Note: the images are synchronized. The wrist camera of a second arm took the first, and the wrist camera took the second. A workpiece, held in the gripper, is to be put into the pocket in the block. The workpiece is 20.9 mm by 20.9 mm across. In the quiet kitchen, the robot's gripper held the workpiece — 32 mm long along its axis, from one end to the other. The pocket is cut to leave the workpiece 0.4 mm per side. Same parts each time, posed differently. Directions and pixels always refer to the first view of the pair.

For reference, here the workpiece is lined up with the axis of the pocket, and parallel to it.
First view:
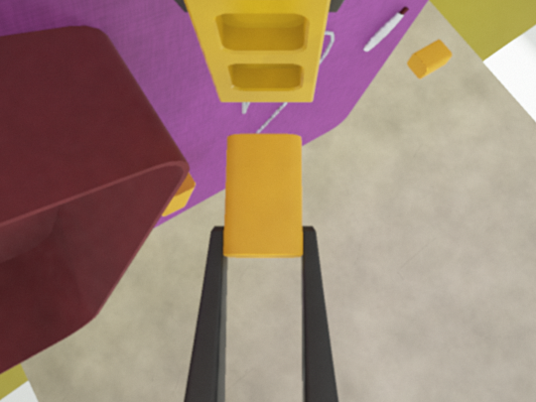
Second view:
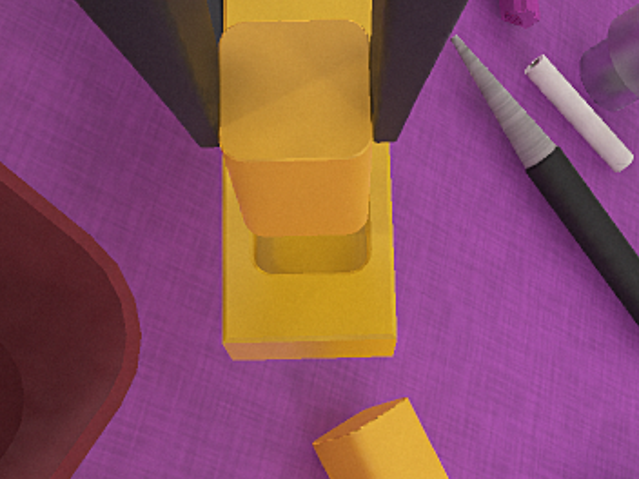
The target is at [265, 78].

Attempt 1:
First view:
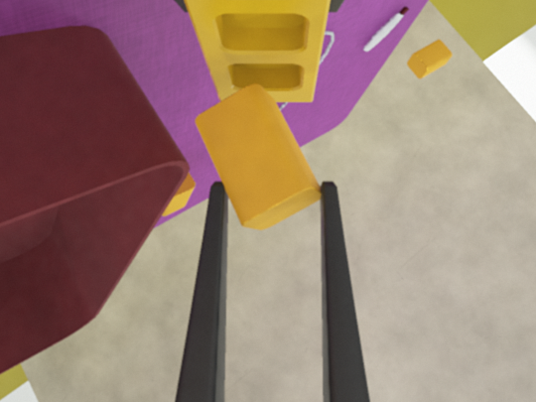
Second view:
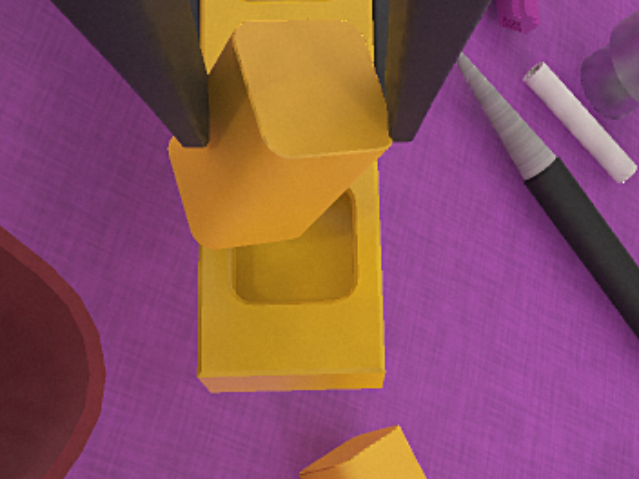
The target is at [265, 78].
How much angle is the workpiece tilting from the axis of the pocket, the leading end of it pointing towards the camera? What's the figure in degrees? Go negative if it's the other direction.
-8
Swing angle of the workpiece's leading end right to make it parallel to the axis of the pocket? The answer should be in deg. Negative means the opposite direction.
25
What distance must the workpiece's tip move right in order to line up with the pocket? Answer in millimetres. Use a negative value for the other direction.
8.5
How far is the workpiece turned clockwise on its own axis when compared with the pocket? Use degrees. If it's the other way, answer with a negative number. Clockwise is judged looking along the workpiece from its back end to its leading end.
-16
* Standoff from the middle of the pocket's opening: 12.1 mm

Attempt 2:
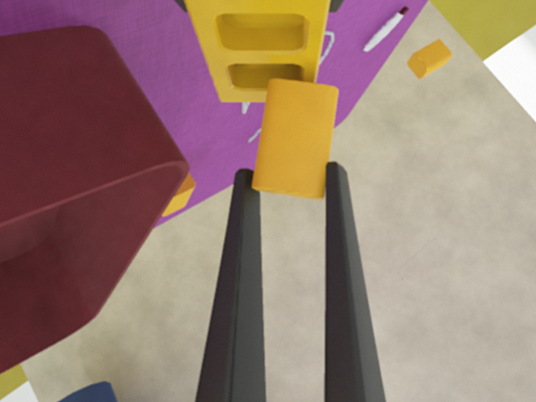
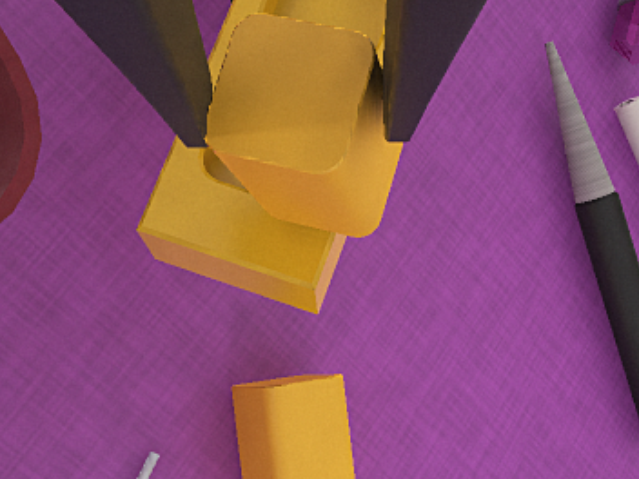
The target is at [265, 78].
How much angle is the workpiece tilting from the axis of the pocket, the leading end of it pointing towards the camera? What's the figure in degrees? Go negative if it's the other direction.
6
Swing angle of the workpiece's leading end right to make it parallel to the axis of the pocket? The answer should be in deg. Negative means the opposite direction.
-9
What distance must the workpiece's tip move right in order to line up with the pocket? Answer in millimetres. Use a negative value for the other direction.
-11.8
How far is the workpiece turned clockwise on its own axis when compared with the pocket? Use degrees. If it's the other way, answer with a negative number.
-3
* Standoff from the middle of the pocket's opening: 2.5 mm

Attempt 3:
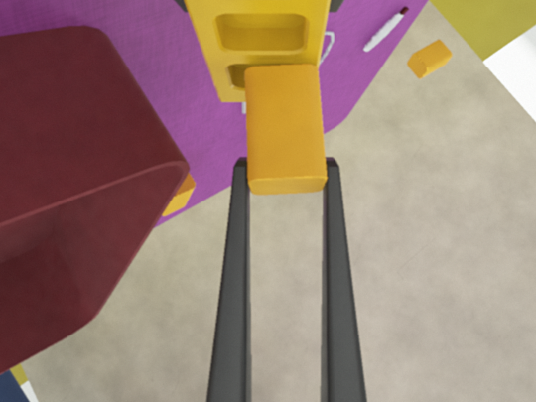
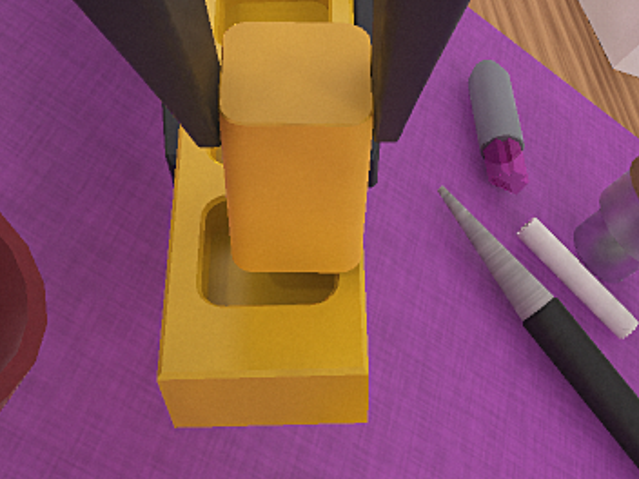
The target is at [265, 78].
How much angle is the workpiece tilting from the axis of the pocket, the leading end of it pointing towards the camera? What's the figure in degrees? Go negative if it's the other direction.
-2
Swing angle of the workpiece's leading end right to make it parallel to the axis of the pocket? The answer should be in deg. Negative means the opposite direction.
3
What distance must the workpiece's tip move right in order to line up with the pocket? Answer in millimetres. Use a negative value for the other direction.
-4.8
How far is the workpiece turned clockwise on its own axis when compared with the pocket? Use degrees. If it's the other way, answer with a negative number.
0
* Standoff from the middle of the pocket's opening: 1.7 mm

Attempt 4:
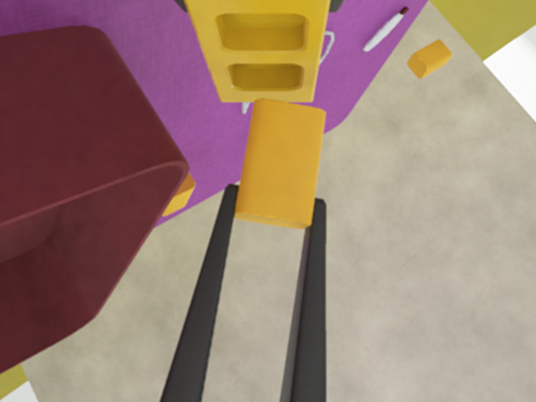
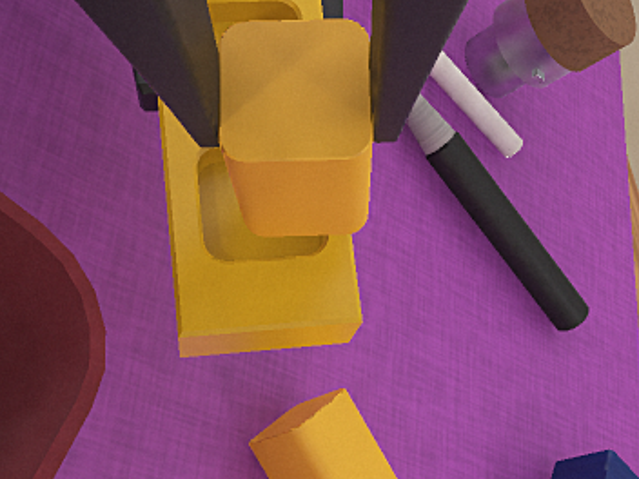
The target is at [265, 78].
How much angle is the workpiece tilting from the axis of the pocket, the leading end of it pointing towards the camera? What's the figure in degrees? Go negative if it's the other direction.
0
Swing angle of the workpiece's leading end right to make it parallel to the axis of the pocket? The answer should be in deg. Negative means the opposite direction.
-9
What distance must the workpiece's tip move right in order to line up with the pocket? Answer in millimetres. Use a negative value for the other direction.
-6.7
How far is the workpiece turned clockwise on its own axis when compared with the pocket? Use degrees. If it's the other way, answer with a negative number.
5
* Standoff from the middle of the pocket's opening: 11.0 mm

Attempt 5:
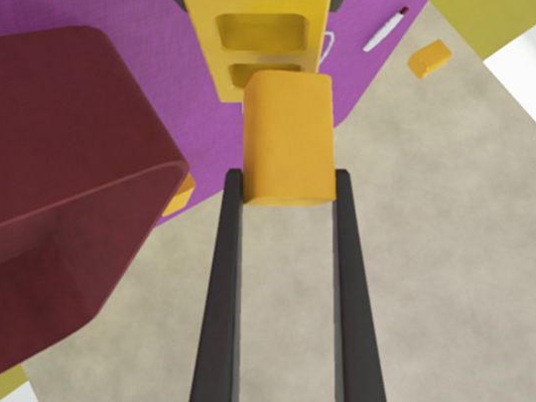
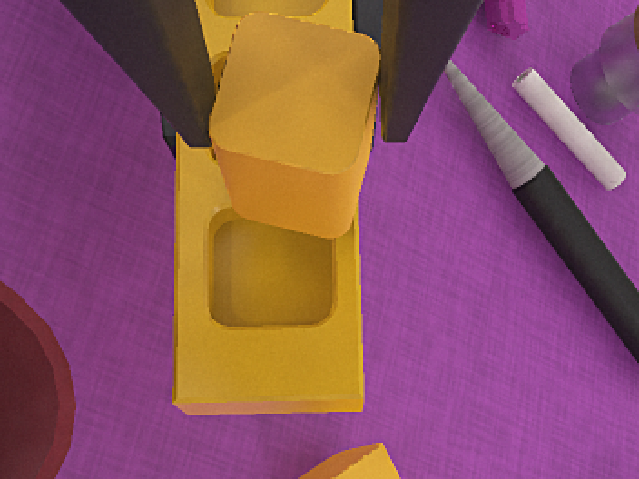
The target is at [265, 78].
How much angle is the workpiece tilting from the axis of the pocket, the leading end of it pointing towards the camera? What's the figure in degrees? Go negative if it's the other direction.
2
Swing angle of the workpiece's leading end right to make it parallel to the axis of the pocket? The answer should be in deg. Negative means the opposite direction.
1
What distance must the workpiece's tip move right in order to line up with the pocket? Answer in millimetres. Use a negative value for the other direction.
-5.9
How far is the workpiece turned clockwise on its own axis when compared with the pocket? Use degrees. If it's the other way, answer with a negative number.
15
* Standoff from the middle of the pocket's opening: 7.2 mm
